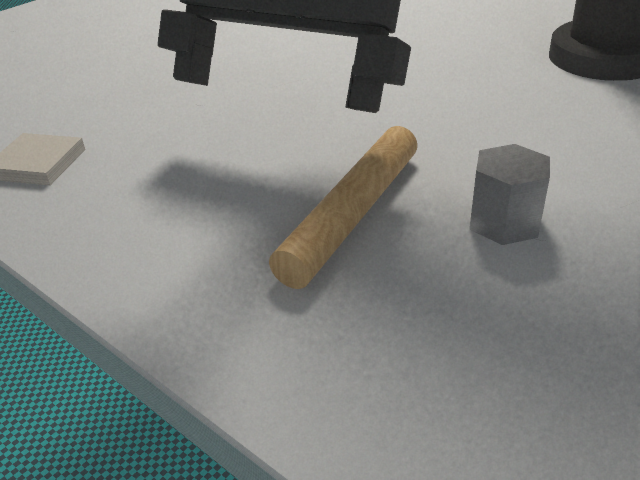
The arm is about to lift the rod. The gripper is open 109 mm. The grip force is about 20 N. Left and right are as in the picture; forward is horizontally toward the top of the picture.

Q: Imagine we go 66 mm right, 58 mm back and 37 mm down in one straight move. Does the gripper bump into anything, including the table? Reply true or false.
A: true
